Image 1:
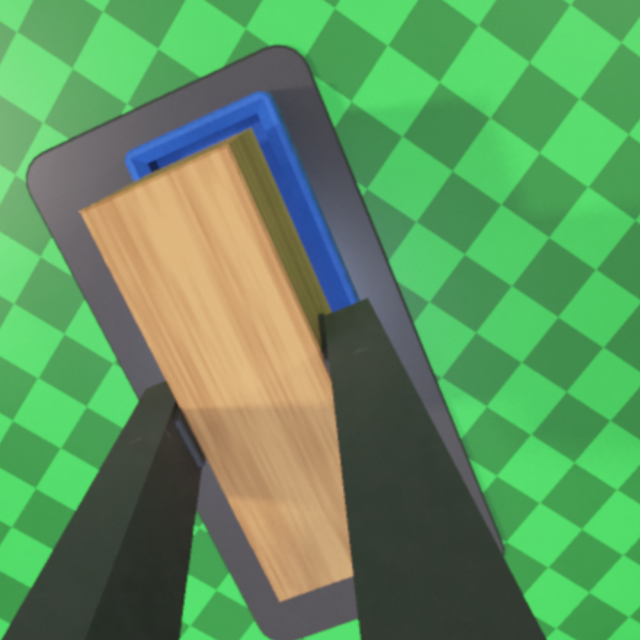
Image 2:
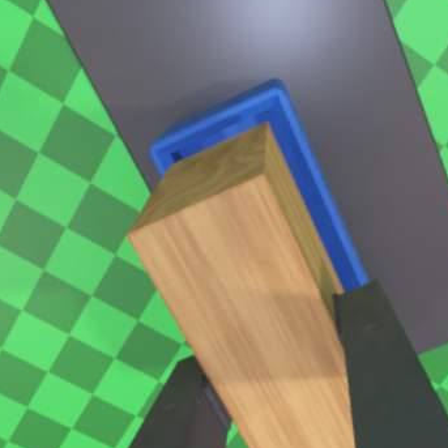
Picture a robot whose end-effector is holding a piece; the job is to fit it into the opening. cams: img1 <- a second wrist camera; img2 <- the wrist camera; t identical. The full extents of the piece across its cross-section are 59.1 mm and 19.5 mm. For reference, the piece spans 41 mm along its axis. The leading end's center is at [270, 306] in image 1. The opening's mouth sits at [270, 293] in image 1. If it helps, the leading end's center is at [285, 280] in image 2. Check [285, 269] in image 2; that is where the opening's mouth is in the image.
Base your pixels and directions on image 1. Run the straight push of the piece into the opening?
Yes. It's lined up and straight, so guide it straight in.
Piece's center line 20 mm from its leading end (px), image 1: [264, 342]
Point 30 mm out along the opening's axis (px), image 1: [263, 345]
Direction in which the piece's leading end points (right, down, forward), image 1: [0.03, -0.29, 0.96]
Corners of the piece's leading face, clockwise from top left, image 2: [170, 164], [267, 120], [384, 380], [300, 412]
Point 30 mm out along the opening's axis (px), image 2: [287, 335]
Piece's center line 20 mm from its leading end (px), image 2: [286, 324]
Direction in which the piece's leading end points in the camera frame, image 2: [-0.03, -0.40, 0.91]
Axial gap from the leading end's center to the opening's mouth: 6.9 mm
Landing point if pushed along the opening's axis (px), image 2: [285, 267]
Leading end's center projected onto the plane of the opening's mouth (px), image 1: [271, 296]
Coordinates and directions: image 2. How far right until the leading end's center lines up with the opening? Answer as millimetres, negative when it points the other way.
+0.2
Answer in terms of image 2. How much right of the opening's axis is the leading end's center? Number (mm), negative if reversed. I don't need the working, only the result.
-0.2
